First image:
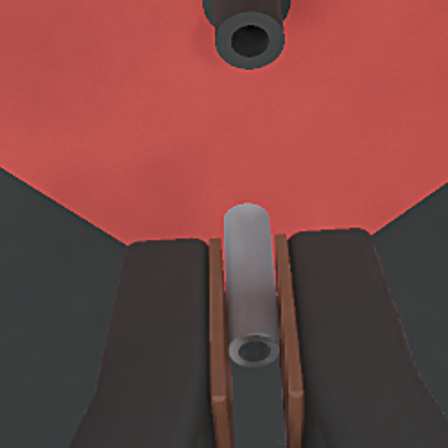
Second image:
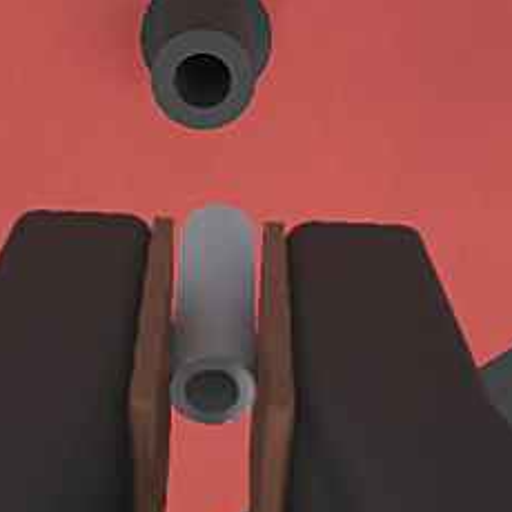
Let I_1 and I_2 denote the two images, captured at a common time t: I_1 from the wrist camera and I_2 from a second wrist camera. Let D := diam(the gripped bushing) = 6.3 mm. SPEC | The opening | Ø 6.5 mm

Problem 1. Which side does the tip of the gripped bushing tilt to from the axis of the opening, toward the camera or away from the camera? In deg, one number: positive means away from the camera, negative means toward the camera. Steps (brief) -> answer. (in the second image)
If it were straight, the gripped bushing would be seen about 29° from end-on
It's seen about 29° from end-on
Its back end leans 29 - 29 = 0°
So: 0
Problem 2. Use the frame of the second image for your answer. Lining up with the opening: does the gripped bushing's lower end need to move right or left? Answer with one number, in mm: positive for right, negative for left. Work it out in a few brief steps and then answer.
Tip at (218, 237), opening at (203, 81)
Gap along the axis ≈ 39.2 mm
Pushed straight in, it lands at (225, 61)
Its miss has a component of 21.2 px right
Scale that way ≈ 9.04 px/mm
Offset = 21.2 / 9.04 = 2.3 mm
So: -2.3
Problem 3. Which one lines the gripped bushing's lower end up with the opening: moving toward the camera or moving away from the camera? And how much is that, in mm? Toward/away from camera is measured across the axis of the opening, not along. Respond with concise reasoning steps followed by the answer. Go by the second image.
The second image: tip at (218, 237), opening at (203, 81)
The first image: tip at (246, 220), opening at (250, 41)
Let g be the gap along the axis, d the offset away from the second image's camera, and s the offset to the right in the second image
s ≈ 2.3 mm
In the second image it looks 12.6 mm out along the axis: 0.38 g + 0.92 d - 0.02 s = 12.6
In the first image it looks 24.1 mm out along the axis: 0.57 g - 0.82 d - 0.04 s = 24.1
Solving: g = 39.0 mm, d = -2.4 mm
So: Away, 2.4 mm
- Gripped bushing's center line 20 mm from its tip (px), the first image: (253, 340)
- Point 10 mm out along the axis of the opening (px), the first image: (252, 76)
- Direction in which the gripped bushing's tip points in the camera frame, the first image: [-0.03, -0.58, 0.81]
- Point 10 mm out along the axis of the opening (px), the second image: (200, 118)
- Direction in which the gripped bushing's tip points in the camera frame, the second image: [0.03, -0.60, 0.80]
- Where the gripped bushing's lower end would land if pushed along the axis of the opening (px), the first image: (236, 54)
